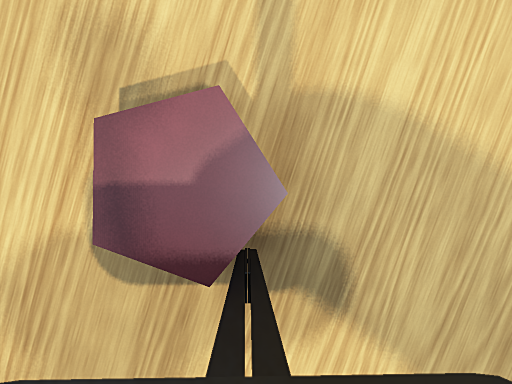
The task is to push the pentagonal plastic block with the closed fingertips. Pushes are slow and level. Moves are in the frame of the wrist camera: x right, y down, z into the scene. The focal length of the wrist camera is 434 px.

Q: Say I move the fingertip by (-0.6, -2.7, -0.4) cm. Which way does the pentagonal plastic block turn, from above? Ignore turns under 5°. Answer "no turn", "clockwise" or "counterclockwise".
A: counterclockwise

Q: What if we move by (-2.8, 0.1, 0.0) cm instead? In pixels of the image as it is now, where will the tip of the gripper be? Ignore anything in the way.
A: (181, 263)
